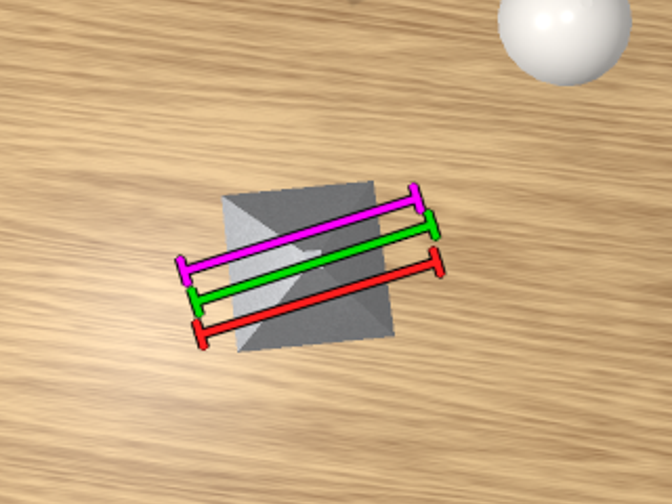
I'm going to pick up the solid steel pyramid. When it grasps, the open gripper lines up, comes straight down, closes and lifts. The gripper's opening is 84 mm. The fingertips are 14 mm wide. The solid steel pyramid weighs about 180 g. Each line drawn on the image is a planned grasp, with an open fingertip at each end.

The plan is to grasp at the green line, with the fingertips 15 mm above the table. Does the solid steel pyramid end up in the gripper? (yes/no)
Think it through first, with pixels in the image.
Open fingertips: (195, 302) and (431, 224)
Way in: clear.
The fingers overlap it by 5 mm from their tips.
They meet a corner or a slope.
That's too steep for friction to hold.
Answer: no
